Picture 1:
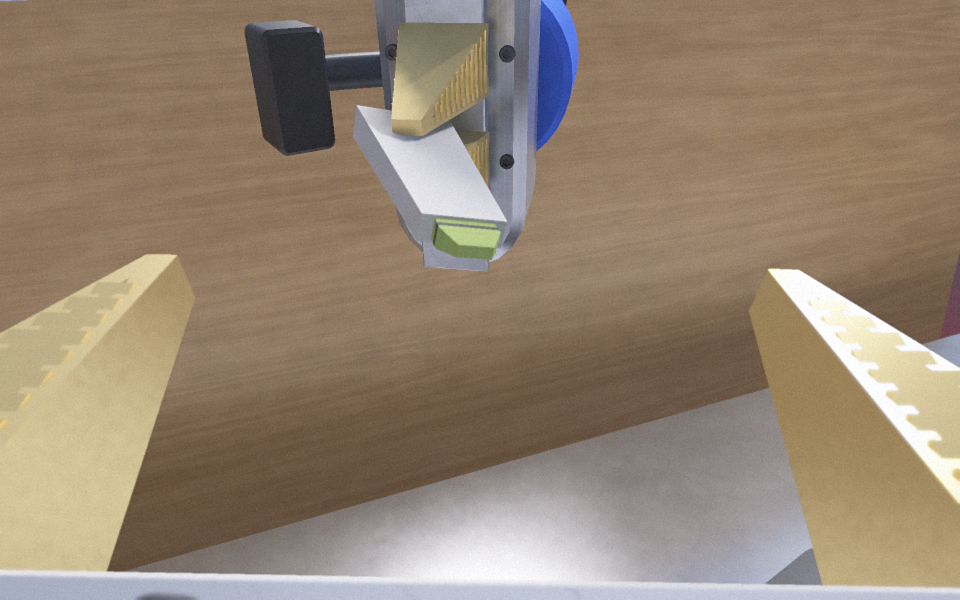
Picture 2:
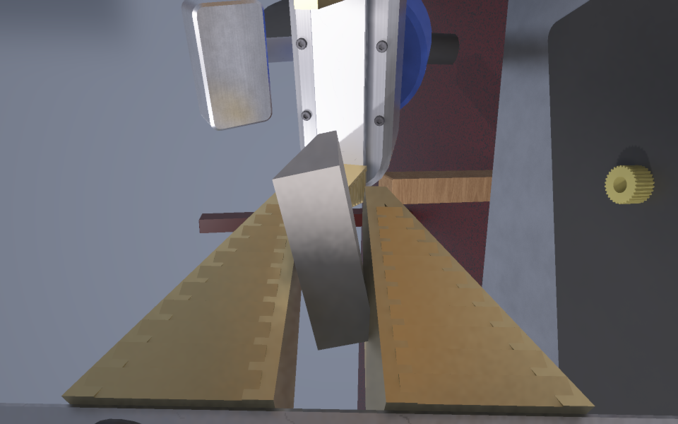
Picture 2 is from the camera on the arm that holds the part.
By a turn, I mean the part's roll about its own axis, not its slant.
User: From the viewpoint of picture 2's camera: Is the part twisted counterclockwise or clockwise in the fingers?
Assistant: Counterclockwise
